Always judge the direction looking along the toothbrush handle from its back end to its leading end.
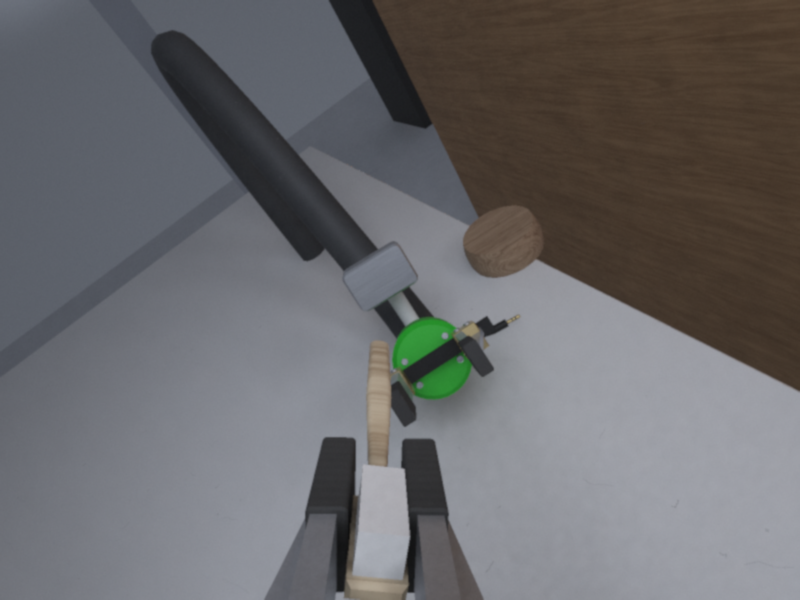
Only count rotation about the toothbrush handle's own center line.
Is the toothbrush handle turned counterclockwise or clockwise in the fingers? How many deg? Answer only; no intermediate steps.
Clockwise, 6 degrees
